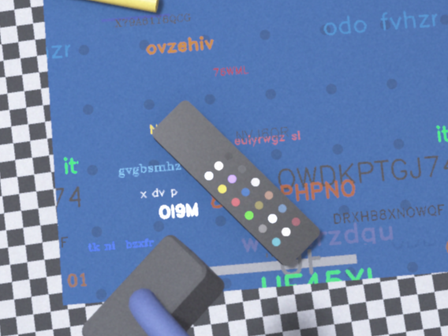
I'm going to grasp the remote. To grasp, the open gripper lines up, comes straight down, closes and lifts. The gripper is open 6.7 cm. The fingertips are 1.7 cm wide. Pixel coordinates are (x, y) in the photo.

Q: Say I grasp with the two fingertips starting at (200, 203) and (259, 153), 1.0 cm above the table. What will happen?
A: It's held firmly, and lifts cleanly.
